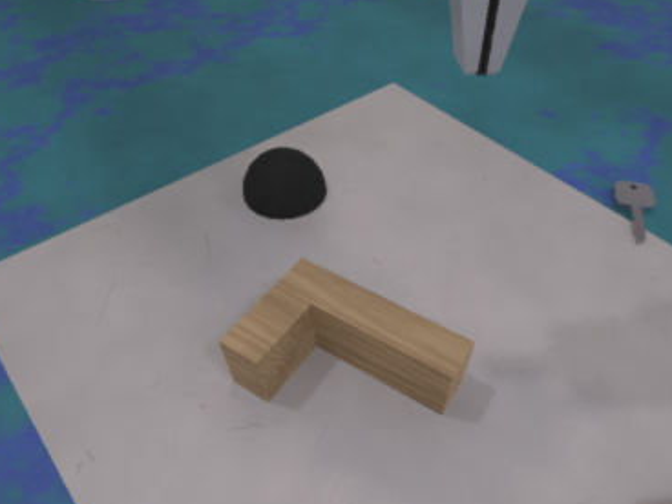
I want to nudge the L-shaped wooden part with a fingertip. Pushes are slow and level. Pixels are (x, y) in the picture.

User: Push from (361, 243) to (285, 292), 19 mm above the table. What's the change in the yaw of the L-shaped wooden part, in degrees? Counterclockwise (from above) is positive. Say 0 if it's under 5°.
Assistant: 21
